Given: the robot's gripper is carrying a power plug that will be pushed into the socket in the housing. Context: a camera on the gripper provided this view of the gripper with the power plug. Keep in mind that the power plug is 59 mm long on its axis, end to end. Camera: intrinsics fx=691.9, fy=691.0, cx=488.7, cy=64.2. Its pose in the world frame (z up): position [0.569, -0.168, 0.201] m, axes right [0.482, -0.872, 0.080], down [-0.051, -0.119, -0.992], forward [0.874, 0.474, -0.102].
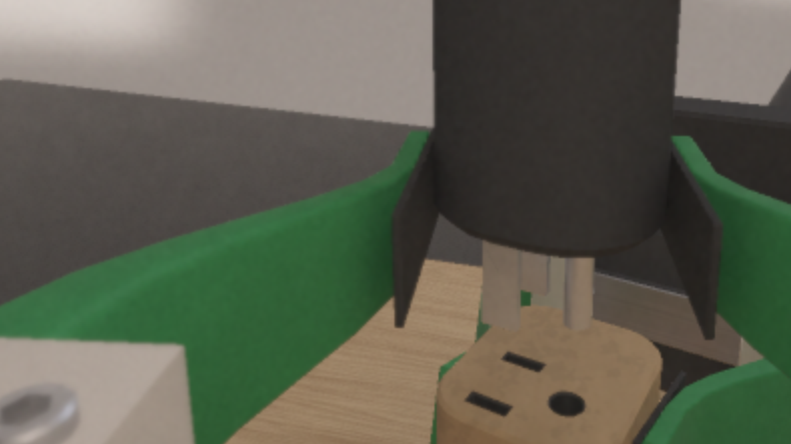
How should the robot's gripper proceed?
Roll the power plug 2 degrees clockwise, as seen from its tail end. Shift the power plug 1.4 mm to the left and 4.5 mm nearer to the camera. Then guide it straight in.
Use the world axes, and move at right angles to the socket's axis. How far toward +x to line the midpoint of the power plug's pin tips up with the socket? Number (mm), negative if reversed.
-4.6
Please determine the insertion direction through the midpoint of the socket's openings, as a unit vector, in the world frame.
[0.11, -0.01, -0.99]
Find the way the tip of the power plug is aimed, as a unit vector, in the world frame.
[0.11, -0.01, -0.99]
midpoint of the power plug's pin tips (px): [544, 315]
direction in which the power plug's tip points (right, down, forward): [-0.01, 0.98, 0.20]
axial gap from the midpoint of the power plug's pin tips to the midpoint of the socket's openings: 11.3 mm
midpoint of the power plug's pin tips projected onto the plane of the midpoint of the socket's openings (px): [542, 375]
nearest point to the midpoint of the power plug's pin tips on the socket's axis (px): [535, 330]
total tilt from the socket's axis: 0 degrees
